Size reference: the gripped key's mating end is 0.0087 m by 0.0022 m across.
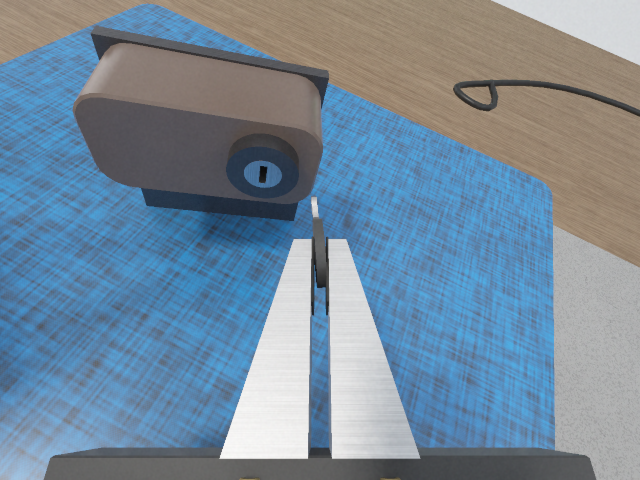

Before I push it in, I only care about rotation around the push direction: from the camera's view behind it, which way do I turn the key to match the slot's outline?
Clockwise
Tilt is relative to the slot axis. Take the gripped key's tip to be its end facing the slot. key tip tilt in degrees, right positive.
-1.7
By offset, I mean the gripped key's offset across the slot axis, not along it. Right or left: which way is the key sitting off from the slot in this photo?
right
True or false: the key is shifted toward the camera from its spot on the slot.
False
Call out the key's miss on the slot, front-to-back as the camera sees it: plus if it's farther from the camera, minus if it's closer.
+11 mm
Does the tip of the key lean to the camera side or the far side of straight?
It leans to the far side, by 11.1°.
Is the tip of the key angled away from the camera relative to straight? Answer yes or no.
yes
